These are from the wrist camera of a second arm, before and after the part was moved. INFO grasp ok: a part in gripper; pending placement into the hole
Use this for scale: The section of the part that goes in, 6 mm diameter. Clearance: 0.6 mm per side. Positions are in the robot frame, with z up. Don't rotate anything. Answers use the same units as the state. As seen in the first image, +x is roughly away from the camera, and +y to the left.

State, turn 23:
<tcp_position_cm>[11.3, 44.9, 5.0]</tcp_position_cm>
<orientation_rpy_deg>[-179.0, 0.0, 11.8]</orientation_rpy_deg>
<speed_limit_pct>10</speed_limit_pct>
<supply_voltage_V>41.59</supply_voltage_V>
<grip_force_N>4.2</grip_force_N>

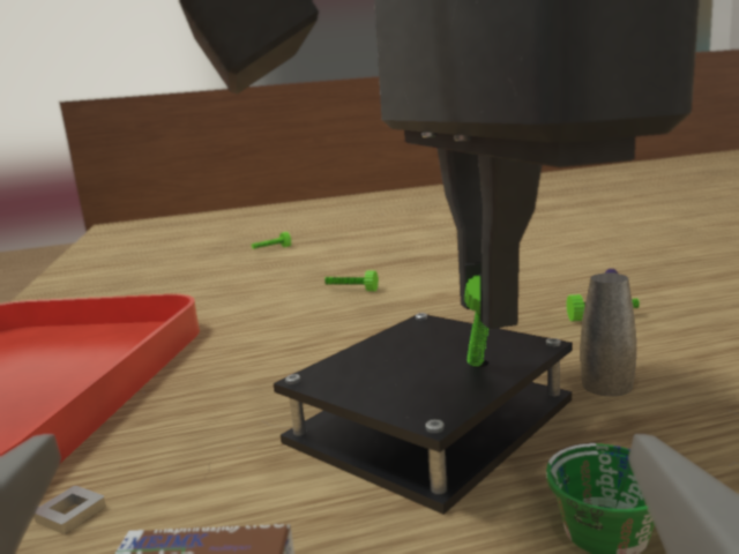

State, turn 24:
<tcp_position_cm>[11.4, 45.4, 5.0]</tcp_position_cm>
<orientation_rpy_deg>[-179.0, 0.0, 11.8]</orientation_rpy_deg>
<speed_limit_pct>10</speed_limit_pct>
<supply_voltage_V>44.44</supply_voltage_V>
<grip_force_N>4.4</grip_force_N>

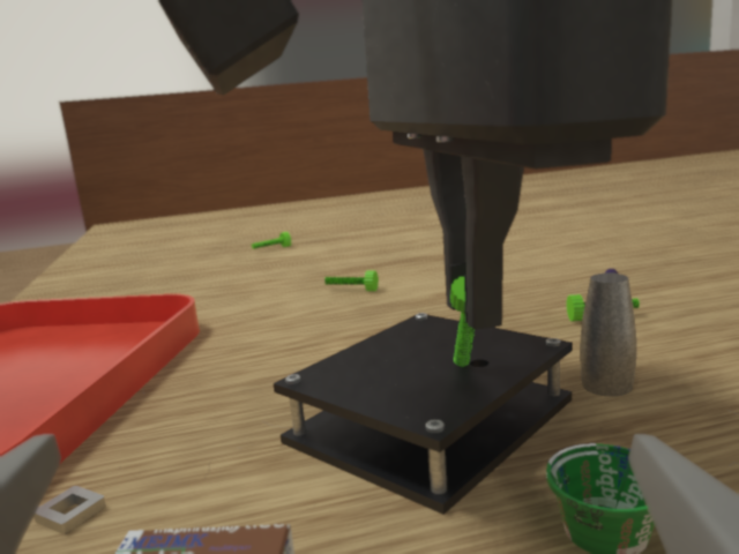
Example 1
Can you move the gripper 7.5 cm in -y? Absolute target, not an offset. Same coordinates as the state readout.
[11.4, 37.9, 5.0]
